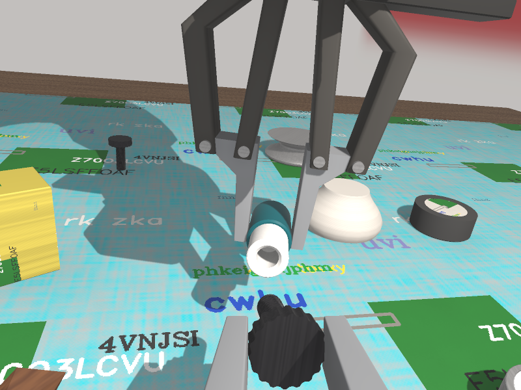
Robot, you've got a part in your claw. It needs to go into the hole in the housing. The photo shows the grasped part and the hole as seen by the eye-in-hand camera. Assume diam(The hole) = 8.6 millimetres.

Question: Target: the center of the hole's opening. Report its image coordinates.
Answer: (267, 258)

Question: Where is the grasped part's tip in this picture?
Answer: (269, 305)

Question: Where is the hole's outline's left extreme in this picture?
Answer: (256, 257)

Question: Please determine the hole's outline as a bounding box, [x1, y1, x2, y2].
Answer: [256, 248, 278, 269]

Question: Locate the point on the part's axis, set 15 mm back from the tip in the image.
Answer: (278, 327)

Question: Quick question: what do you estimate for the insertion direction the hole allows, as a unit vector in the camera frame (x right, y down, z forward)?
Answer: [0.05, -0.27, 0.96]

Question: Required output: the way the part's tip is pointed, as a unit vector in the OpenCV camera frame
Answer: [-0.14, -0.13, 0.98]

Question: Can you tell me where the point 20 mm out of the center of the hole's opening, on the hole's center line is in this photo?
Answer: (265, 284)

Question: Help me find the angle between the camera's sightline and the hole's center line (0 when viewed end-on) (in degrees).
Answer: 25°

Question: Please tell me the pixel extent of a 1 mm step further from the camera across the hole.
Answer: 2.4

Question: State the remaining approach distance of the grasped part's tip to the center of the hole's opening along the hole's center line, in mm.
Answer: 30 mm

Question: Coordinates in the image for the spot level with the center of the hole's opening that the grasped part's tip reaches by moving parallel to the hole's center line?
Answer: (272, 263)

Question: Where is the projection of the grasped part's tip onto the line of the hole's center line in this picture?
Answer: (263, 300)

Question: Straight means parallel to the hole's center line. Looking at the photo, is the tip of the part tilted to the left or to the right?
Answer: To the left.

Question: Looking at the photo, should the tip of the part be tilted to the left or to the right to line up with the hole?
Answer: To the right.

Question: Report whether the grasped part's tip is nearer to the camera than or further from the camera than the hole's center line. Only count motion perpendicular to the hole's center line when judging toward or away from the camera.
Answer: Further

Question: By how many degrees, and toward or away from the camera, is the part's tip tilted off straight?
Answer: 9 degrees, away from the camera.

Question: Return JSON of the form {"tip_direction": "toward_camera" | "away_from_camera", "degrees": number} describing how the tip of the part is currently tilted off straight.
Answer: {"tip_direction": "away_from_camera", "degrees": 9}

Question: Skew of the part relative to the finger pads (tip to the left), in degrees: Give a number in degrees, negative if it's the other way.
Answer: 8

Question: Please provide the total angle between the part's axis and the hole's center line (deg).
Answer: 14°
